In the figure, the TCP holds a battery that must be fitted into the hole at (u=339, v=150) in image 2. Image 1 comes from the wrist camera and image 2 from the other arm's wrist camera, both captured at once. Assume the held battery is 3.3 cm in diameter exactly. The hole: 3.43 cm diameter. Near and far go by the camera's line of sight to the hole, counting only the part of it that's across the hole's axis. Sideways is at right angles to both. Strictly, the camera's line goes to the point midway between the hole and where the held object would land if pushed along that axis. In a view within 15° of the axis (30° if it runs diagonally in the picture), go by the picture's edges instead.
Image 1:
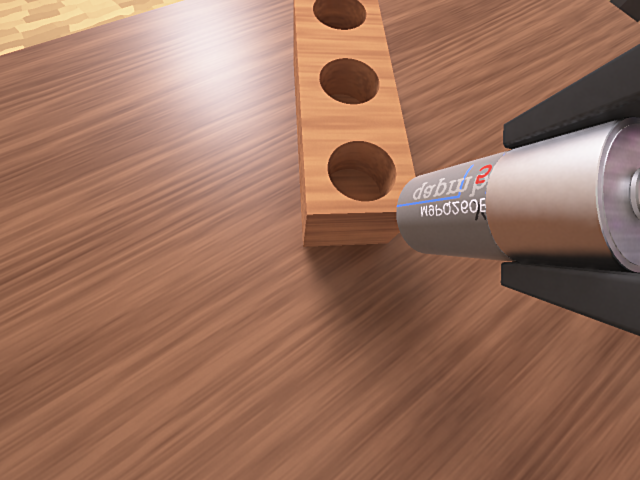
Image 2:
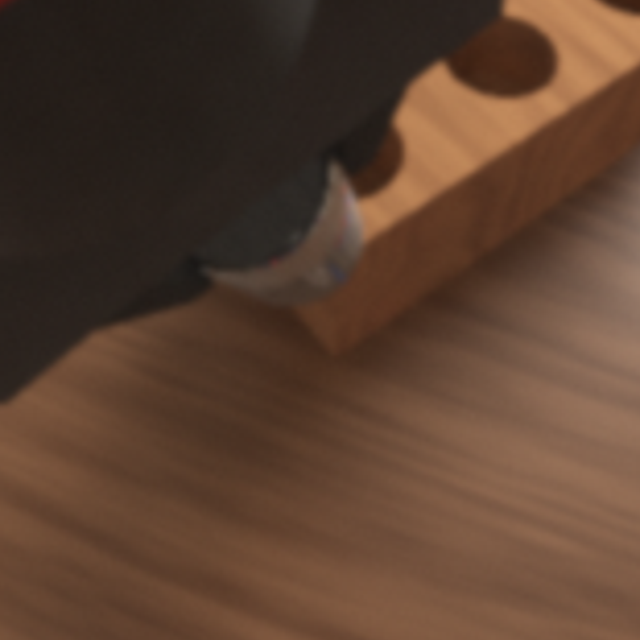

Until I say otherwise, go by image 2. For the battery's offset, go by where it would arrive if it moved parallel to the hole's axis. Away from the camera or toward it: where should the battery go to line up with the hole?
Away from it

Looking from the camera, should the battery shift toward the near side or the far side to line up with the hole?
Far side

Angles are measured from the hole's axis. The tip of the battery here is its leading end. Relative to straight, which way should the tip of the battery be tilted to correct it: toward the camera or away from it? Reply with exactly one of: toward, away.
toward

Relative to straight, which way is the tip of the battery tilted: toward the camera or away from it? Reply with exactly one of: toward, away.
away

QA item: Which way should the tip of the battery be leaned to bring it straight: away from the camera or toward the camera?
The tip should be leaned 24° toward the camera.

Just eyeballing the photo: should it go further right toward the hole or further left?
It should go further right.

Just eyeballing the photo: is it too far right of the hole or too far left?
It's too far left.

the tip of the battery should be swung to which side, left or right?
left

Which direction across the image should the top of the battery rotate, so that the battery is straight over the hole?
Right

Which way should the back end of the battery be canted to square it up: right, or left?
It should be canted right.
